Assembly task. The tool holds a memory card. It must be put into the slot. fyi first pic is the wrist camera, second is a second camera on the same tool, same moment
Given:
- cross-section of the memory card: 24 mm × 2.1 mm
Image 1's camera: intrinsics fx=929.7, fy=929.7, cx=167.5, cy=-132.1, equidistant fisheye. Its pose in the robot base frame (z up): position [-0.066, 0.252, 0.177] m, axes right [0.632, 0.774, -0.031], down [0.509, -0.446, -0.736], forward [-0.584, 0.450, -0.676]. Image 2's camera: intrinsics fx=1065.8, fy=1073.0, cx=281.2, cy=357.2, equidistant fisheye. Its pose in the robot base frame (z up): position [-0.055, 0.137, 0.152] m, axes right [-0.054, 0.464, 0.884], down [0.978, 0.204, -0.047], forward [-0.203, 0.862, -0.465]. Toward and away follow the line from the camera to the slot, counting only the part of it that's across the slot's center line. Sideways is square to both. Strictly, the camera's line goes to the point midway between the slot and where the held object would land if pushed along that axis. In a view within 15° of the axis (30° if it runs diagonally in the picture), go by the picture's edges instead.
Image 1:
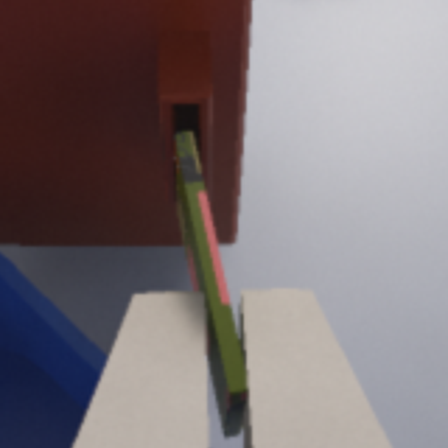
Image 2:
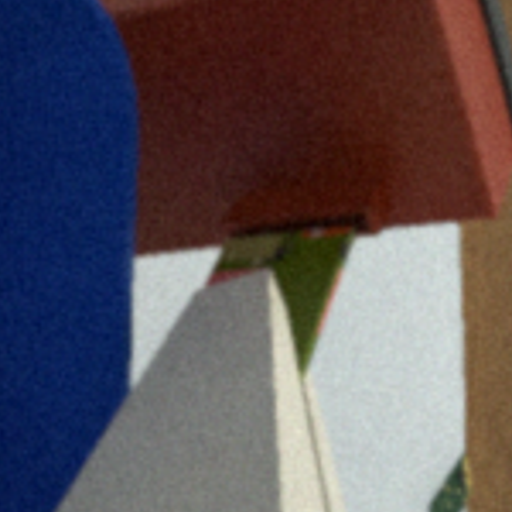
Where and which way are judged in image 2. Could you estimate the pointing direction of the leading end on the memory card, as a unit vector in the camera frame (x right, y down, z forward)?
[0.29, -0.75, 0.59]

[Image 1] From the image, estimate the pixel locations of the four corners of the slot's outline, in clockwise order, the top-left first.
[170, 103], [200, 102], [201, 200], [175, 200]

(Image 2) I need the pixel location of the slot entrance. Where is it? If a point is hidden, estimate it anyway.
[297, 229]

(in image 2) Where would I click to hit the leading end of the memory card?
[289, 237]

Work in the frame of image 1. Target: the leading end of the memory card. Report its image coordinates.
[184, 177]

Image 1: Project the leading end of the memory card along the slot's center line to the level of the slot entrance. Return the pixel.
[184, 157]

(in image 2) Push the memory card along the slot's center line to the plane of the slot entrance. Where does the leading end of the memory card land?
[295, 227]

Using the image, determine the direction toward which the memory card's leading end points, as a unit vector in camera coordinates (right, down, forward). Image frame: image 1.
[-0.17, -0.68, 0.72]

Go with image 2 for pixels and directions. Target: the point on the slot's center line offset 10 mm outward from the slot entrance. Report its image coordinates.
[277, 263]

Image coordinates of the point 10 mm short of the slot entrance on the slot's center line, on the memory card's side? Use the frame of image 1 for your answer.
[188, 225]

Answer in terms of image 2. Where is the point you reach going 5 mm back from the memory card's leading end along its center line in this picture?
[280, 258]

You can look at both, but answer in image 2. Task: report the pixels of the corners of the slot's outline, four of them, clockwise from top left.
[229, 228], [363, 212], [369, 231], [236, 245]

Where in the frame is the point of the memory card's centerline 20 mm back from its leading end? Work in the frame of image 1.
[215, 322]

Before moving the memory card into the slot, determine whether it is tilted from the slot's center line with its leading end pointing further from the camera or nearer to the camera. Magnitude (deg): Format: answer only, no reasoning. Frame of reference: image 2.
Nearer, 8°

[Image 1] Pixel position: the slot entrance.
[187, 156]

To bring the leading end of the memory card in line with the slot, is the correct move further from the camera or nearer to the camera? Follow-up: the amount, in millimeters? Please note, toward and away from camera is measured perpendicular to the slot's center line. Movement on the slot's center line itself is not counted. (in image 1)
0 mm

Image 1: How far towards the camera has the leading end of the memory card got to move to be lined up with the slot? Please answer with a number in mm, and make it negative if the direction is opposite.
0

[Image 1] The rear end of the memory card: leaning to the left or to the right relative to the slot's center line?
Right

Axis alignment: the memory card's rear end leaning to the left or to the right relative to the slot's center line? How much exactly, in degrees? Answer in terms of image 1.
Right, 10°
